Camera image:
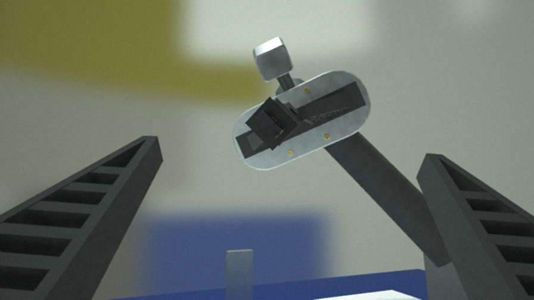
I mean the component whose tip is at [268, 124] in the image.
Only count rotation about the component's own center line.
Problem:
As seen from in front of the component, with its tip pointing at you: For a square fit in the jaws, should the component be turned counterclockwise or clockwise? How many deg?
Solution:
Clockwise, 21 degrees
